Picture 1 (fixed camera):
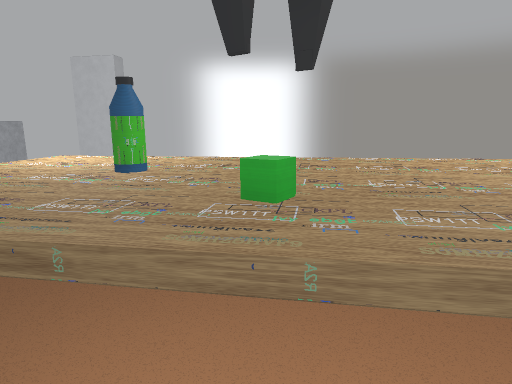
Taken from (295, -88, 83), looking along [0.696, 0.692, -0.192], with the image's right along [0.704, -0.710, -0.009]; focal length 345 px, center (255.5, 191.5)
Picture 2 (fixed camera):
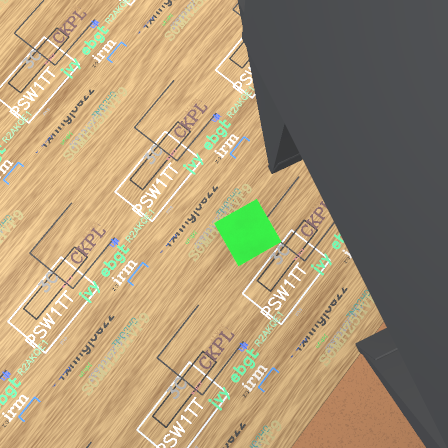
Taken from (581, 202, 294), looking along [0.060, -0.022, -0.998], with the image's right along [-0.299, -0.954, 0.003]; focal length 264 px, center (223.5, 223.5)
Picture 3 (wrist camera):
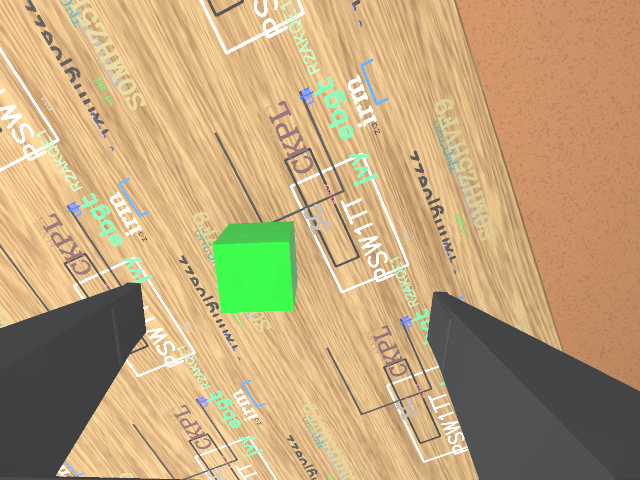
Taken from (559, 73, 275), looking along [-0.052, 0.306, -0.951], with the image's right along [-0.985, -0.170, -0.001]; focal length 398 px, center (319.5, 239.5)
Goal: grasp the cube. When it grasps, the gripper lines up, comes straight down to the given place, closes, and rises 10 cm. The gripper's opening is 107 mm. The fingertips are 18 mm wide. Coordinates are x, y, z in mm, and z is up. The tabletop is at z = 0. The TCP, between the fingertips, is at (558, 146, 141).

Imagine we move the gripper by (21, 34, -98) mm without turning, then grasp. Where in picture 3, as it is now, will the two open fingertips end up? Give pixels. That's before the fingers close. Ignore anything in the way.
(173, 276) and (343, 281)

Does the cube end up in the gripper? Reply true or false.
true

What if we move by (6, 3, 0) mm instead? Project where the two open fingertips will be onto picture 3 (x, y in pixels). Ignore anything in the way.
(126, 313) and (410, 321)

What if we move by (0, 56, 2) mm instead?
(137, 429) and (396, 435)

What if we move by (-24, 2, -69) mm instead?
(242, 257) and (438, 263)
